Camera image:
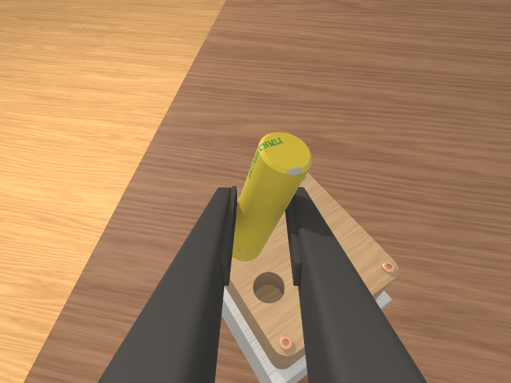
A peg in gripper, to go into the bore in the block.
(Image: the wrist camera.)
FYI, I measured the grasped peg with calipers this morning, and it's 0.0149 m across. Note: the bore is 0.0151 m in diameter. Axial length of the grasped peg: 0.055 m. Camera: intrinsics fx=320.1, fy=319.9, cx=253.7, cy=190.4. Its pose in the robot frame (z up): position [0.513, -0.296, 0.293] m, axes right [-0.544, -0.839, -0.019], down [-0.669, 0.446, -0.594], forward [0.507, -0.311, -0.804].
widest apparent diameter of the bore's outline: 32 px
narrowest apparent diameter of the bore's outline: 31 px
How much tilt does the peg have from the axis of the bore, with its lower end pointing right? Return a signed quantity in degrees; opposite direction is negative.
-14.6
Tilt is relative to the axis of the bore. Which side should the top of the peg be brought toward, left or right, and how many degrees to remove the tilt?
Left, 14.6°
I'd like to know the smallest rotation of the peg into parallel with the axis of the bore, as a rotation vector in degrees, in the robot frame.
[-12, 8, 0]
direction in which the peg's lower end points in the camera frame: [-0.23, 0.58, 0.78]
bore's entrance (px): [268, 287]
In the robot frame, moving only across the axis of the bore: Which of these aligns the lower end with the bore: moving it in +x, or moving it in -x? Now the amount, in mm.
-x, 9.6 mm
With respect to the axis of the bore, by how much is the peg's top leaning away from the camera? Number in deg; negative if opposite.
0.0
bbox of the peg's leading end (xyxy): [227, 230, 259, 259]
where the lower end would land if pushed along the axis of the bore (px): [246, 278]
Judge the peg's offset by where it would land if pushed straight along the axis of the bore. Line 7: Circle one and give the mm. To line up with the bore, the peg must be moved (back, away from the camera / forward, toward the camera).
Forward, toward the camera, 4.7 mm
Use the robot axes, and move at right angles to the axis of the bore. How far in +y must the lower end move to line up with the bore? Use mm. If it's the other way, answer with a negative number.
-6.5
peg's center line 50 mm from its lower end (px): [281, 161]
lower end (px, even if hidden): [243, 244]
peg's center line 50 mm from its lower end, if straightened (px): [234, 159]
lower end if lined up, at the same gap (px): [270, 255]
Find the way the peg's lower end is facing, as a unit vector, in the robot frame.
[0.13, 0.21, -0.97]
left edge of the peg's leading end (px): [227, 243]
